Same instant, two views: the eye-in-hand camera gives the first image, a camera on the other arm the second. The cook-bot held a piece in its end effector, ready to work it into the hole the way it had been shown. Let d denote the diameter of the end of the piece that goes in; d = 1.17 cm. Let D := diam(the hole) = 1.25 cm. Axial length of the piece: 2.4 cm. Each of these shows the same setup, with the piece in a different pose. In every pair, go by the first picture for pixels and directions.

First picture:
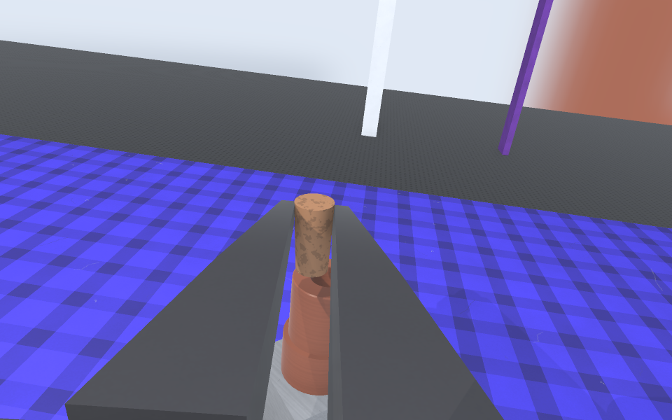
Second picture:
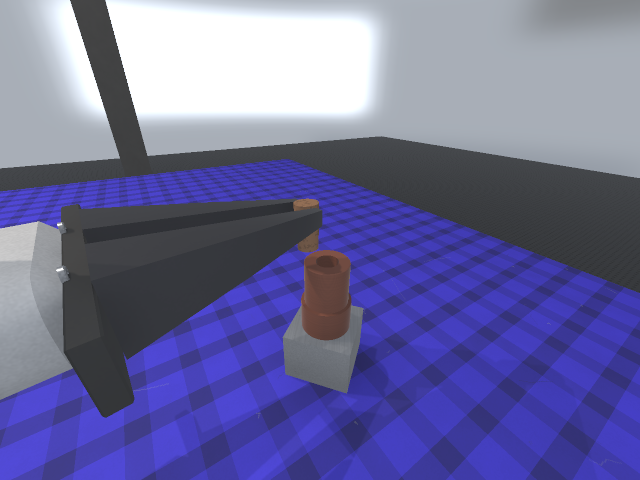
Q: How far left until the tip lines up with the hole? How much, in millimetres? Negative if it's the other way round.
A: -5.7
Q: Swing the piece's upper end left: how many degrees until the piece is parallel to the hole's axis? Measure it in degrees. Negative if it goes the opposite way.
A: -3
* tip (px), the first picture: (311, 267)

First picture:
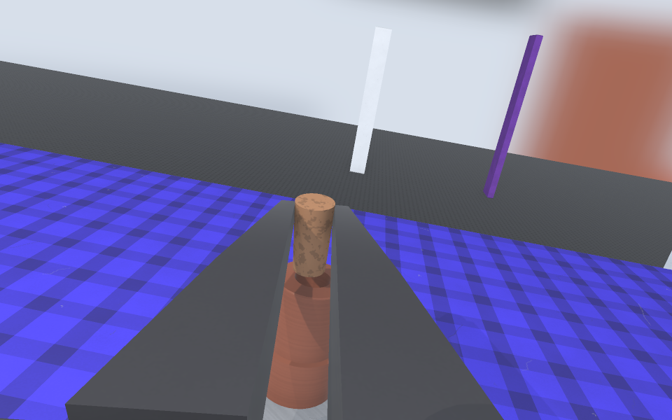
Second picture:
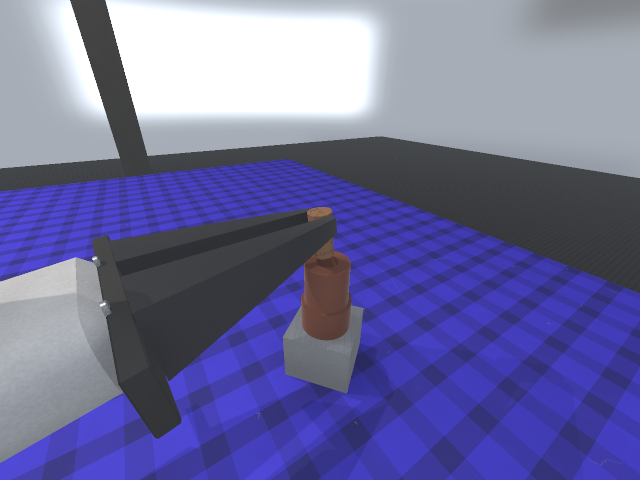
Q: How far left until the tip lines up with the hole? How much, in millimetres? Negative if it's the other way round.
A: -1.8
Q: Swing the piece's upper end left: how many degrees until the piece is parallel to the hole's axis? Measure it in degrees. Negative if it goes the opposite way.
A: -3
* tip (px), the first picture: (309, 267)
